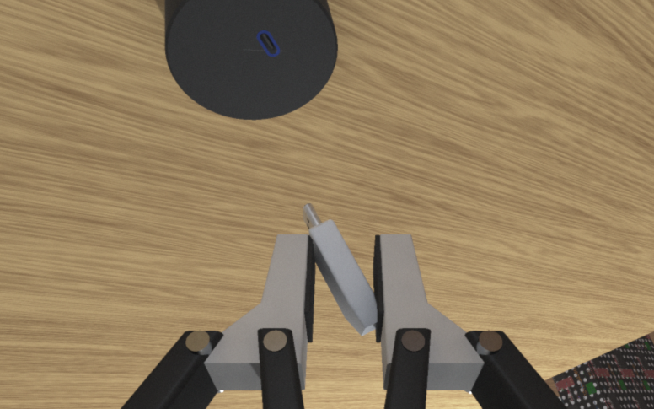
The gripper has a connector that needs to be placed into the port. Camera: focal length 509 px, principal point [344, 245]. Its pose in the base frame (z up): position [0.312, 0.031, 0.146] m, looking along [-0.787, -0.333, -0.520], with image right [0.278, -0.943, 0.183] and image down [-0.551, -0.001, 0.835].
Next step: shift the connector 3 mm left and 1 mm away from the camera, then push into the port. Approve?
Not yet. Swing the connector's tail end 17 degrees left and 12 degrees towards the camera, pivoting on its tip. Twist it 23 degrees counterclockwise, as seen from its tail end. Then make that move, and guide it straight in.

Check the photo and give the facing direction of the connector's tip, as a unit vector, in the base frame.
[0.09, 0.34, -0.94]

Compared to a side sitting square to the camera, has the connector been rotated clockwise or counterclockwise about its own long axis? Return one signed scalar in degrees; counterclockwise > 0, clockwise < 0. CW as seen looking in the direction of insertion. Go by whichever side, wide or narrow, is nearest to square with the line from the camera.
-12

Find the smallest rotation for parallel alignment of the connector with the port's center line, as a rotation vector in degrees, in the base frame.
[-20, 5, 0]

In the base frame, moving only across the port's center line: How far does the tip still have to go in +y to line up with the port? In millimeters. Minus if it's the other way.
2

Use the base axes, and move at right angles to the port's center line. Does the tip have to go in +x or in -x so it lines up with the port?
-x
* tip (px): [306, 210]
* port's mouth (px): [268, 43]
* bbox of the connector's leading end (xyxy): [302, 202, 311, 218]
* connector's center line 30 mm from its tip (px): [364, 316]
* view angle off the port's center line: 36 degrees
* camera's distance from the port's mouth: 17.8 cm
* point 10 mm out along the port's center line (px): [271, 64]
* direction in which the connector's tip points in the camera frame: [-0.47, -0.83, 0.30]
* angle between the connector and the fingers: 33 degrees
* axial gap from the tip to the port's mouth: 69 mm
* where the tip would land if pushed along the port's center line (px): [275, 39]
